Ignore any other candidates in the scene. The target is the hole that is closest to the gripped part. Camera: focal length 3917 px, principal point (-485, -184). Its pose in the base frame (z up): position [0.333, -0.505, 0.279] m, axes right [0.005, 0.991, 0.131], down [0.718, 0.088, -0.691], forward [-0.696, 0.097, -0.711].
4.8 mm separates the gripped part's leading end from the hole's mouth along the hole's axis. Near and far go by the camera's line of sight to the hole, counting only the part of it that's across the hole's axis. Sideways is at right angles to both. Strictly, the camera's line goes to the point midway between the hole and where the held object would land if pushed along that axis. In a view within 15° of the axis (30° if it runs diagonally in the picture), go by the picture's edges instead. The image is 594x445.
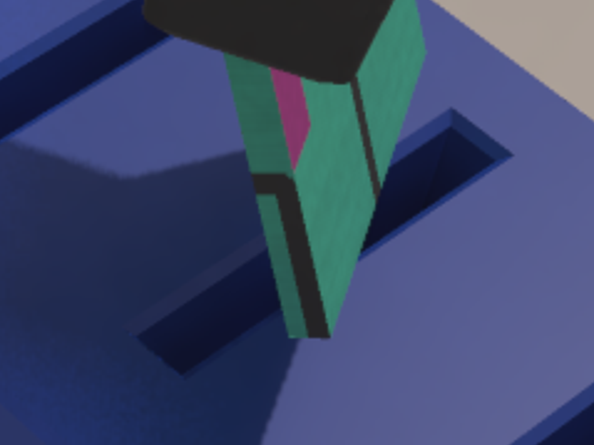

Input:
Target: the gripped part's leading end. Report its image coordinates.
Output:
(361, 191)
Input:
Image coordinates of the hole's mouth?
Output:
(323, 238)
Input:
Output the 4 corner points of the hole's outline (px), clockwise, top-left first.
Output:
(137, 328), (453, 118), (498, 153), (183, 367)
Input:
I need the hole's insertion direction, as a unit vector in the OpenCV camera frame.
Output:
[-0.07, 0.74, 0.67]
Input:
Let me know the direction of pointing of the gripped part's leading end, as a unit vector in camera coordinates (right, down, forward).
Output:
[0.27, 0.84, 0.46]
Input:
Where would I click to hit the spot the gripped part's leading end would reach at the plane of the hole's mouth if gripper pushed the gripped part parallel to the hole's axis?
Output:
(341, 254)
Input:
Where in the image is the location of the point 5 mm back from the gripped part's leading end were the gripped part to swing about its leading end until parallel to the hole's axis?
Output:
(382, 124)
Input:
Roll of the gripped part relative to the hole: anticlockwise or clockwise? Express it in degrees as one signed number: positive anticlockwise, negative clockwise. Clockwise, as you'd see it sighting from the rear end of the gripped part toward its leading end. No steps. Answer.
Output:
+29
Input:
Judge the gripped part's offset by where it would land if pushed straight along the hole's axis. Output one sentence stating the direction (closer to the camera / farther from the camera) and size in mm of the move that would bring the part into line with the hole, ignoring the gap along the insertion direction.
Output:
Move it 0.7 mm farther from the camera.
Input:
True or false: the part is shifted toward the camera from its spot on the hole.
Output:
True
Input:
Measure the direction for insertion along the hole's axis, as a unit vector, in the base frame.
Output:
[0.07, 0.06, -1.00]
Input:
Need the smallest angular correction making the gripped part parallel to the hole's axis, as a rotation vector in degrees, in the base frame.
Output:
[-20, 13, -1]
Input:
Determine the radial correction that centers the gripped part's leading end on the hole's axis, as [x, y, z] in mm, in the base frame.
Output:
[-1.0, -0.8, -0.1]
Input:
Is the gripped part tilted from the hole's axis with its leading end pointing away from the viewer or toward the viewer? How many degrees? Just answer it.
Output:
toward, 5°
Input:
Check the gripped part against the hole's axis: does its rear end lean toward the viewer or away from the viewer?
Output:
away
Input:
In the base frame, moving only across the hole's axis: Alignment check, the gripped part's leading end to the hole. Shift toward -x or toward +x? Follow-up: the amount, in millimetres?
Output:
-x, 1.0 mm
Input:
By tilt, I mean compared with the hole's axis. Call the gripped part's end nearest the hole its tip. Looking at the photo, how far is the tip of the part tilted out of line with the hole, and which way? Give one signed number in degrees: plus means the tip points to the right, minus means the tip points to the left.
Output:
23°
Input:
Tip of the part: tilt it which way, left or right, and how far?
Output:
23° to the left
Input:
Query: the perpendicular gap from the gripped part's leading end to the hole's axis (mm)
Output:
1.3 mm
